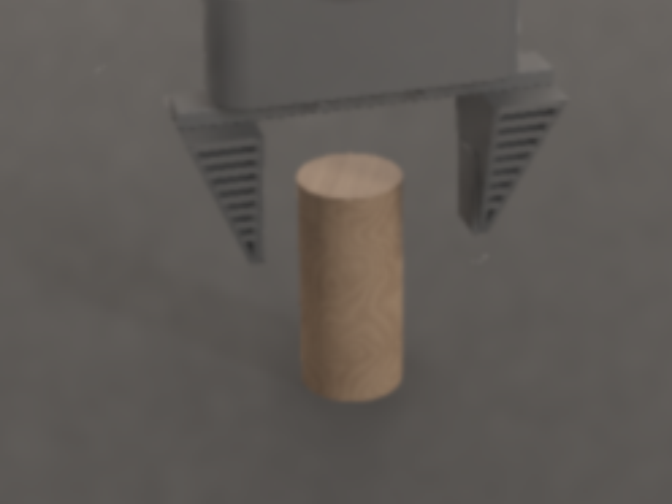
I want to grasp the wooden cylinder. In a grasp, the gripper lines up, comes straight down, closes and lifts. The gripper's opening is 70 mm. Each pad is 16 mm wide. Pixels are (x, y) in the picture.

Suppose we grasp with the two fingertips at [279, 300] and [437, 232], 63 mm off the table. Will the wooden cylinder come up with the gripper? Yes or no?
No
